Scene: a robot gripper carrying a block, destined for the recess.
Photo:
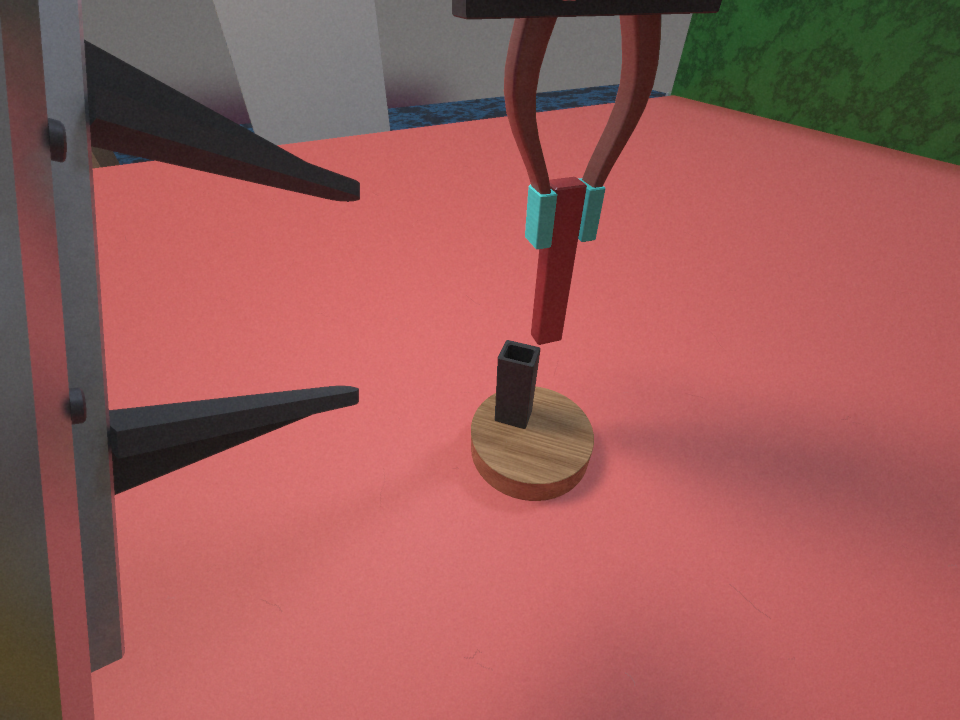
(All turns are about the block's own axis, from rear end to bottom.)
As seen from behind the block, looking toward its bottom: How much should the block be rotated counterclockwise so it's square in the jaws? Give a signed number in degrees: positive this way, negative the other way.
0
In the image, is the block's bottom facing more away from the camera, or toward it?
Away
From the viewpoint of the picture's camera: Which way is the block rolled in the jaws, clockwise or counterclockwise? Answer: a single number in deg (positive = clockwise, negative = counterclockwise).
0
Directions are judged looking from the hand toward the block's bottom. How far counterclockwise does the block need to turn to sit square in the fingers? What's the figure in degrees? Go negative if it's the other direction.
0
